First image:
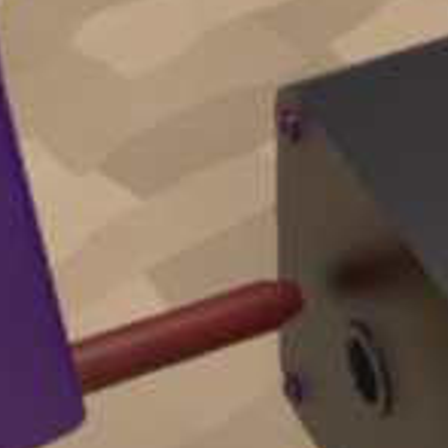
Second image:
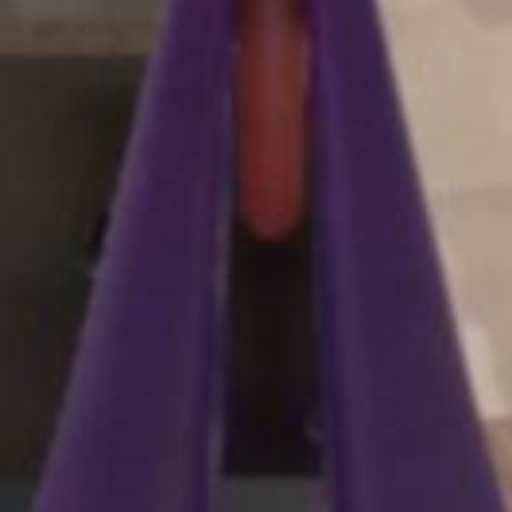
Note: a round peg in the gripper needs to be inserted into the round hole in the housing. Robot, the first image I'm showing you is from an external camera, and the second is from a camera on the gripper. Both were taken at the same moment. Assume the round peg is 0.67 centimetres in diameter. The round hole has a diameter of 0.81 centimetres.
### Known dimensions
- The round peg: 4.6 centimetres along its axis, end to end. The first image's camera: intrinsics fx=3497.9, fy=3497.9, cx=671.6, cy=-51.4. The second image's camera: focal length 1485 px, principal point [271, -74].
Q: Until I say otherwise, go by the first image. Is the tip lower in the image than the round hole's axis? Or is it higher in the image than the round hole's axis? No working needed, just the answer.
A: Higher
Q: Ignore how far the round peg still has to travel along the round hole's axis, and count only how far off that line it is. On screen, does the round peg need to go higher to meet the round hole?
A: No
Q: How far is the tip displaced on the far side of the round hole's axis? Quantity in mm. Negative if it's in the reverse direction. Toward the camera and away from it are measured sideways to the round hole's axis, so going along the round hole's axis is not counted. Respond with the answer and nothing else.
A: 10.9
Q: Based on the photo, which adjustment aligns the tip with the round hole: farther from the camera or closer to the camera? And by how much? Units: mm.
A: Closer, 10.9 mm
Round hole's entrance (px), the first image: [361, 370]
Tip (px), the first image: [297, 295]
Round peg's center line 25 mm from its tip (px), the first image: [109, 358]
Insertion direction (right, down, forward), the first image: [0.87, -0.26, 0.43]
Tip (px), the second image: [271, 224]
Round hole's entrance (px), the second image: [128, 232]
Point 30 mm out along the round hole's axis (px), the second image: [107, 46]
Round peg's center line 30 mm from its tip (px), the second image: [271, 36]
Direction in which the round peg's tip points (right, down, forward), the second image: [0.00, 0.74, 0.68]
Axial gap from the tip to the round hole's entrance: 1.2 mm
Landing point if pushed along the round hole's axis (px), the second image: [271, 231]
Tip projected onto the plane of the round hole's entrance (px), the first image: [306, 292]
